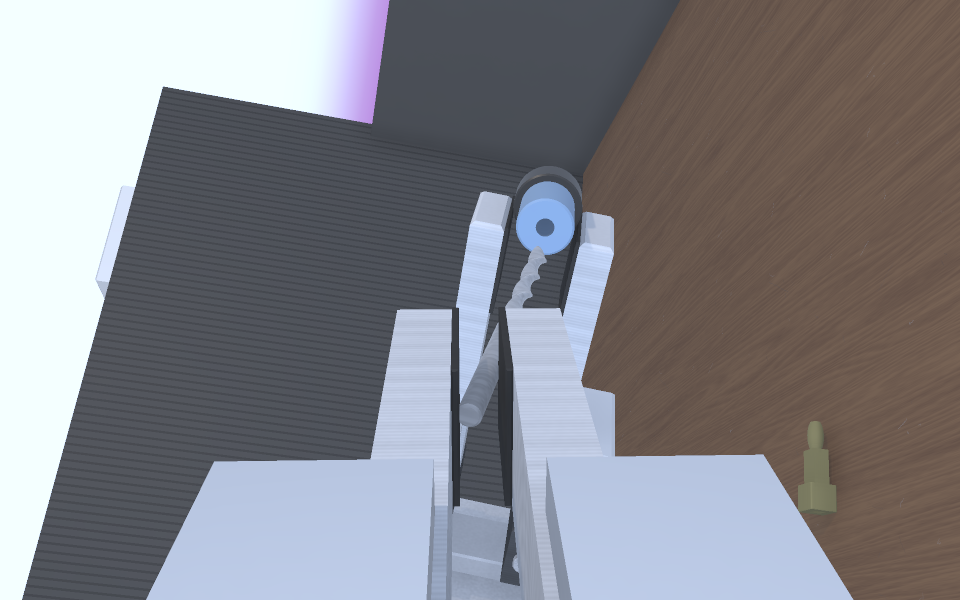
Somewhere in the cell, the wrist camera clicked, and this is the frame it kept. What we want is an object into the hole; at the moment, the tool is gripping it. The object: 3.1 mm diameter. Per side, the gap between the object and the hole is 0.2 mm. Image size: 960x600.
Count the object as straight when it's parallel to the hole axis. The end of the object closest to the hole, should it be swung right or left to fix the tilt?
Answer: It should be swung left.
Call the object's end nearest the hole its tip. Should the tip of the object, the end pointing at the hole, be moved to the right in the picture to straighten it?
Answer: No
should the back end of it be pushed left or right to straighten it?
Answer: right
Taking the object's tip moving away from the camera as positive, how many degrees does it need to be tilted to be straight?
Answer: 4°
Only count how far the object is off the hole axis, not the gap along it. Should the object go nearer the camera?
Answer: Yes
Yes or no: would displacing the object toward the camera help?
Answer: Yes
